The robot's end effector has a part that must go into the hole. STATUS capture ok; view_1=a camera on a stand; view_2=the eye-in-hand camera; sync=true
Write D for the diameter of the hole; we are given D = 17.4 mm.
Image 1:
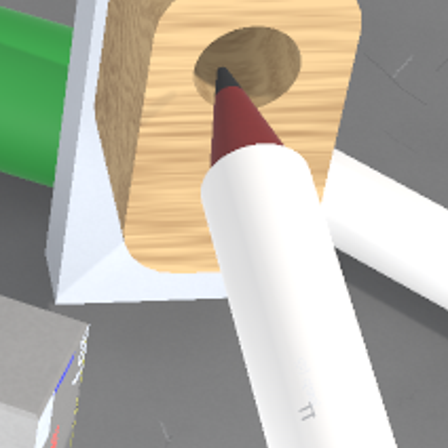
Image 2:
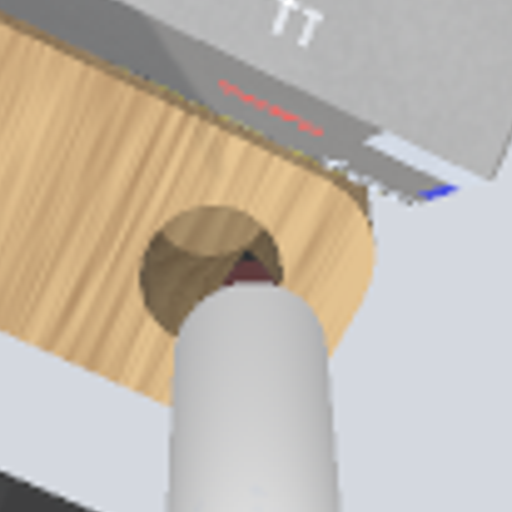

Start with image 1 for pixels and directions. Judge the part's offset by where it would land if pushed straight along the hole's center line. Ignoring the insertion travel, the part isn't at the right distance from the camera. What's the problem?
It's too close to the camera.

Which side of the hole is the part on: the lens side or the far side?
the lens side

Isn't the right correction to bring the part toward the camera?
No

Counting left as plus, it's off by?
4 mm

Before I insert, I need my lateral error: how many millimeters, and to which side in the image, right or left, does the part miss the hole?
4 mm, left
